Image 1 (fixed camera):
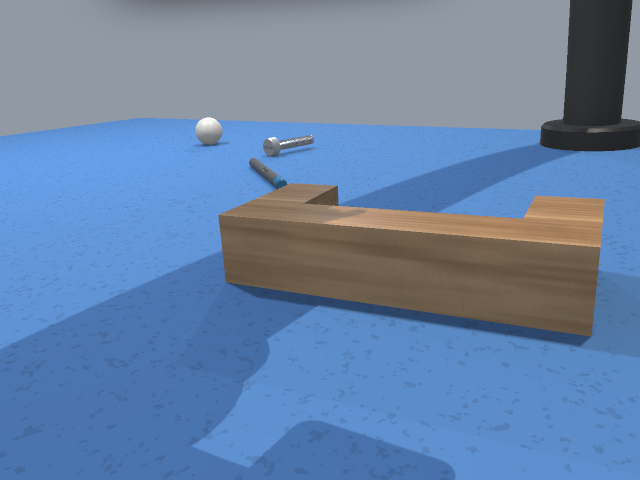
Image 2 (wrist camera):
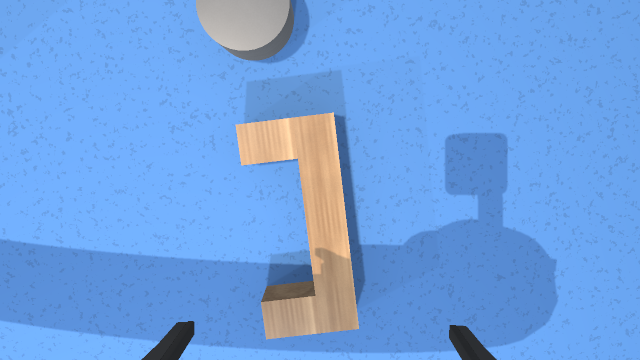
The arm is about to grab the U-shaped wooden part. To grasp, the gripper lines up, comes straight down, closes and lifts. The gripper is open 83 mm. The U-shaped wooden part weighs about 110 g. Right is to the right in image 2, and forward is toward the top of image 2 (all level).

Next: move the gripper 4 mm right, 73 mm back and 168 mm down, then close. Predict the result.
A finger hits the U-shaped wooden part on the way in.
